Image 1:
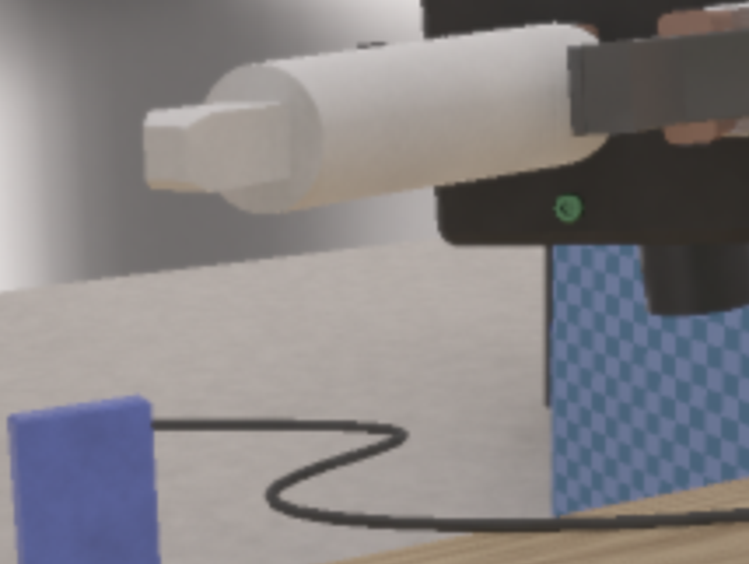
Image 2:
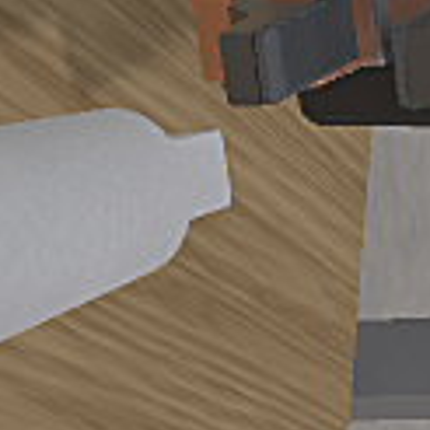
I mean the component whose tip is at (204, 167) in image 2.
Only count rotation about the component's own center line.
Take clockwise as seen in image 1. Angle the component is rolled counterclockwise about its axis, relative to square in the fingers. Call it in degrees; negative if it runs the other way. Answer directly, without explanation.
-5
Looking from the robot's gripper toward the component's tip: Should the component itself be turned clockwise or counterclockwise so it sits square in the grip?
Clockwise
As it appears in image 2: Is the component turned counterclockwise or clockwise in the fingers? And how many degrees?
5 degrees counterclockwise
